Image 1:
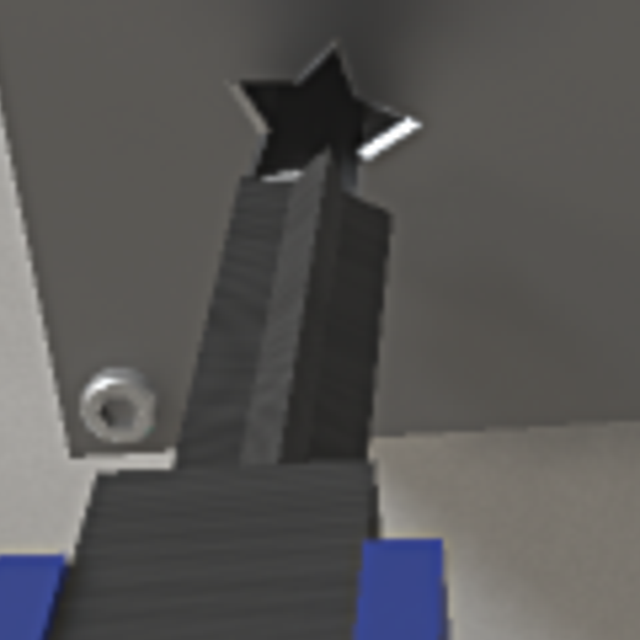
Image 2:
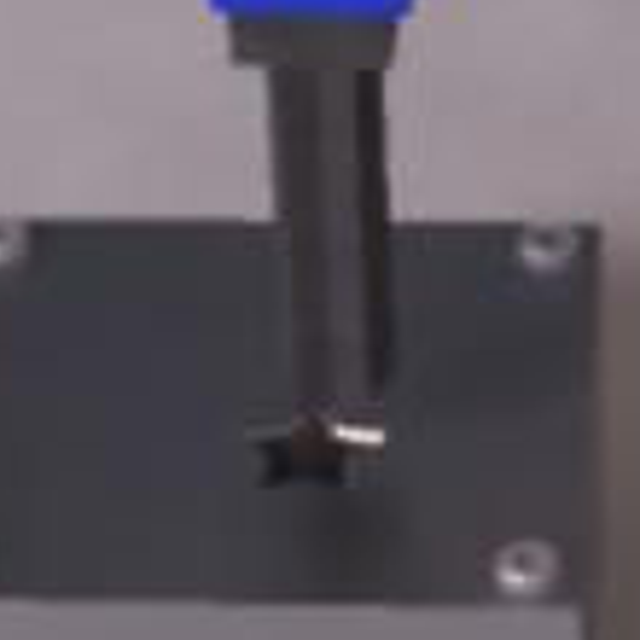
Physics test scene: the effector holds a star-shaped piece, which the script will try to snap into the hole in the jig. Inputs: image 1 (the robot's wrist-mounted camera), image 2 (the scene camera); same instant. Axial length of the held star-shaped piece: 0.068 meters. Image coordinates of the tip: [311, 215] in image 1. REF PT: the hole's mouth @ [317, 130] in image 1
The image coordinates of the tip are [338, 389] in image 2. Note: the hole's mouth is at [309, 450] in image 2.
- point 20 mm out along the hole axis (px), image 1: [296, 245]
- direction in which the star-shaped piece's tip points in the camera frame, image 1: [-0.02, -0.47, 0.88]
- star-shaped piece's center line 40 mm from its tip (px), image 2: [322, 84]
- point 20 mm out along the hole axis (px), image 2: [301, 303]
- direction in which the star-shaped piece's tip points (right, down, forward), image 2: [0.04, 0.79, 0.61]
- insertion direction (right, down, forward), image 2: [0.04, 0.79, 0.61]
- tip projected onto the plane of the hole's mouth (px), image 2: [341, 451]
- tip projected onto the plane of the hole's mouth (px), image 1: [319, 167]
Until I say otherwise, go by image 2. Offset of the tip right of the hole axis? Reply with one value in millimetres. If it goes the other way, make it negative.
+3.3
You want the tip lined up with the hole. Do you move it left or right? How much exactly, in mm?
left, 3.3 mm
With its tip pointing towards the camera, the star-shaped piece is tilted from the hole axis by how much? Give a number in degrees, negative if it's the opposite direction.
0
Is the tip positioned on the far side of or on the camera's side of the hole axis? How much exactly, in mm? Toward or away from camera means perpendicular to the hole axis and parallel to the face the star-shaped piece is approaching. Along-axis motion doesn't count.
camera's side, 0.5 mm
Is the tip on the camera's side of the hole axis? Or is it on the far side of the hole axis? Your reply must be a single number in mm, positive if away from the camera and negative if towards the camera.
-0.5
